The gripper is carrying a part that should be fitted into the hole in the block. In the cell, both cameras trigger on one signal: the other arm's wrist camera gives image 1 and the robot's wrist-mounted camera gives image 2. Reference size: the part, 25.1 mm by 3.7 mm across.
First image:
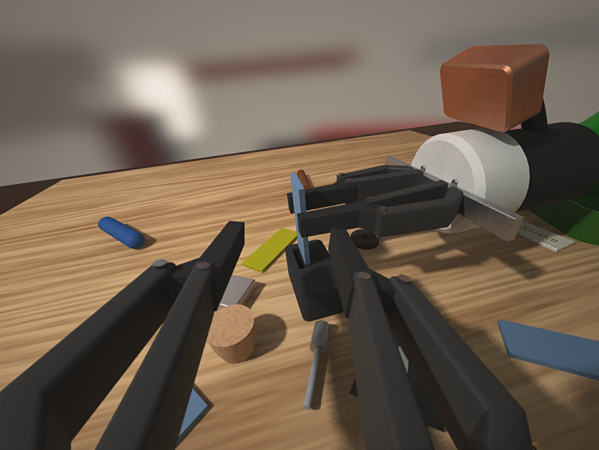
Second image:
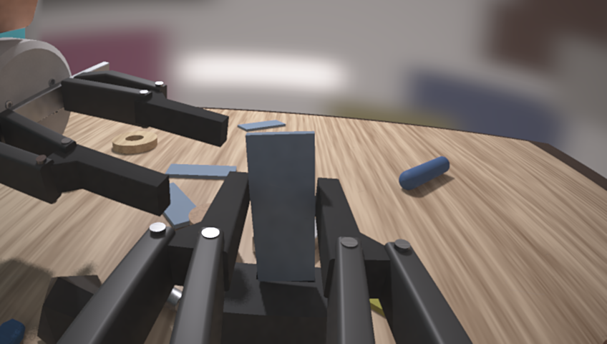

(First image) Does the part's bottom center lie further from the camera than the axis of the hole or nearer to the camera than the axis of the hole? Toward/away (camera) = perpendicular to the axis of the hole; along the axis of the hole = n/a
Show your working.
The first image: bottom at (303, 254), hole at (298, 258)
The second image: bottom at (286, 278), hole at (285, 277)
Let g be the gap along the axis, d the offset away from the first image's camera, and s the offset to the right in the first image
s ≈ 4.3 mm
In the first image it looks 2.7 mm out along the axis: 0.78 g + 0.63 d - 0.01 s = 2.7
In the second image it looks 0.4 mm across the axis (right is positive): 0.99 d - 0.15 s = 0.4
Solving: g = 2.7 mm, d = 1.1 mm
=> Further

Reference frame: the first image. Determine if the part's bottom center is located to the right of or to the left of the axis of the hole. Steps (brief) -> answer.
Bottom at (303, 254), hole at (298, 258)
Gap along the axis ≈ 2.7 mm
Pushed straight in, it lands at (304, 256)
Its miss has a component of 5.2 px to the right
Scale that way ≈ 1.21 px/mm
Offset = 5.2 / 1.21 = 4.3 mm
=> Right

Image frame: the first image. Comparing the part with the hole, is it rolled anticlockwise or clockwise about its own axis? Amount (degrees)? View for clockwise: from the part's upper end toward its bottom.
1° clockwise

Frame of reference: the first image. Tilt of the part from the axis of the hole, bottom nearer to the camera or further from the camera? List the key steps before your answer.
If it were straight, the part would be seen about 52° from end-on
It's seen about 46° from end-on
Its upper end leans 52 - 46 = 6° nearer to the camera, so its bottom points further from the camera
=> Further
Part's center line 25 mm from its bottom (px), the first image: (301, 230)
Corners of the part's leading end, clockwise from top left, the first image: (298, 244), (302, 243), (310, 264), (305, 265)
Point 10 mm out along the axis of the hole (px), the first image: (297, 248)
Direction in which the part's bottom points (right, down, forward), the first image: [0.08, 0.80, 0.60]
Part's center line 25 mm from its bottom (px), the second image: (284, 231)
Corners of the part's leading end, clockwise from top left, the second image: (259, 276), (314, 275), (314, 280), (258, 281)
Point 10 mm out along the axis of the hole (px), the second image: (287, 260)
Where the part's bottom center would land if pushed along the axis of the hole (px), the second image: (286, 283)
